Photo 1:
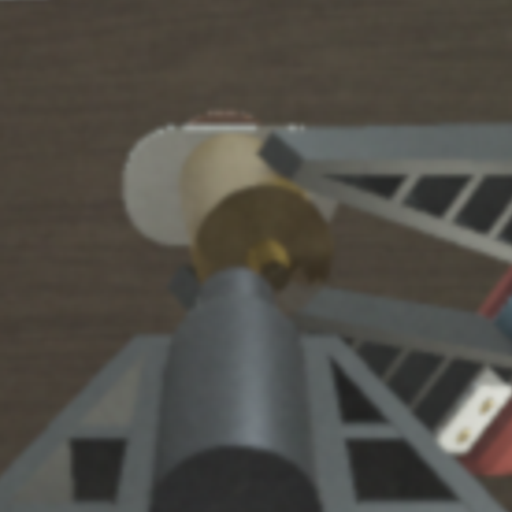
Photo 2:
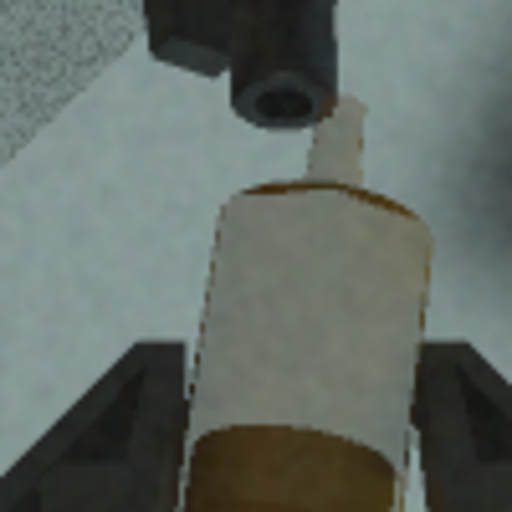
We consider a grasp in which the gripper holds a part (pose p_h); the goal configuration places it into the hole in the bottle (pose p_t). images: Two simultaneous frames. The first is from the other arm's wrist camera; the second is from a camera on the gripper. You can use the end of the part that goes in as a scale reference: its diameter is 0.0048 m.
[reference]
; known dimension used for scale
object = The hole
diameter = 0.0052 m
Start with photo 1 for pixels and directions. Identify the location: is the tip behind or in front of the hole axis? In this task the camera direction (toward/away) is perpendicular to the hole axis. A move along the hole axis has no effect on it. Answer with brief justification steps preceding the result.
Photo 1: tip at [274, 276], hole at [236, 305]
Photo 2: tip at [342, 105], hole at [283, 105]
Let g be the gap along the axis, d the offset away from photo 1's camera, and s the offset to the right in photo 1
s ≈ 4.7 mm
In photo 1 it looks 3.4 mm out along the axis: 0.35 g - 0.93 d + 0.04 s = 3.4
In photo 2 it looks 0.0 mm out along the axis: 0.85 g - 0.3 d - 0.44 s = 0.0
Solving: g = 1.4 mm, d = -2.9 mm
Answer: in front
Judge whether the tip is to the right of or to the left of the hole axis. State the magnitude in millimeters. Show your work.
Tip at [274, 276], hole at [236, 305]
Gap along the axis ≈ 1.4 mm
Pushed straight in, it lands at [275, 280]
Its miss has a component of 39.9 px to the right
Scale that way ≈ 8.56 px/mm
Offset = 39.9 / 8.56 = 4.7 mm
Answer: right, 4.7 mm
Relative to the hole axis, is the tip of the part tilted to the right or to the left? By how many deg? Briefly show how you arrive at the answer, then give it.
Tip at [274, 276]
50 mm back along its center line: [239, 200]
If it were straight, that would be at [265, 168]
The difference has a component of 27.7 px to the left
At about 6.47 px/mm, that's 27.7 / 6.47 = 4.3 mm
Its back end leans asin(4.3 / 50) = 5° that way, so its tip points to the right
Answer: right, 5°
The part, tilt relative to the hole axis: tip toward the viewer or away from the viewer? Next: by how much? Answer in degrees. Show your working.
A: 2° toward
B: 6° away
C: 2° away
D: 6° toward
Tip at [274, 276]
50 mm back along its center line: [239, 200]
If it were straight, that would be at [265, 168]
The difference has a component of 30.2 px away from the viewer
At about 6.23 px/mm, that's 30.2 / 6.23 = 4.8 mm
Its back end leans asin(4.8 / 50) = 6° that way, so its tip points toward the viewer
Answer: D
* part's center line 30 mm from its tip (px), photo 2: [298, 431]
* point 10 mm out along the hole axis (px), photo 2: [283, 205]
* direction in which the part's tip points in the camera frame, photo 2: [0.13, -0.92, 0.38]
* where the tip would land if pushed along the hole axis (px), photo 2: [342, 92]
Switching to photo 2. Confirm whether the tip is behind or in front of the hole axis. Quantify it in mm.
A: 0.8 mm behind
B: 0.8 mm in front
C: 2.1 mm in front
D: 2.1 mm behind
C
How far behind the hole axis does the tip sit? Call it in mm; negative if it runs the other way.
-2.1
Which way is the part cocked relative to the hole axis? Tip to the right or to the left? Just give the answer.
right
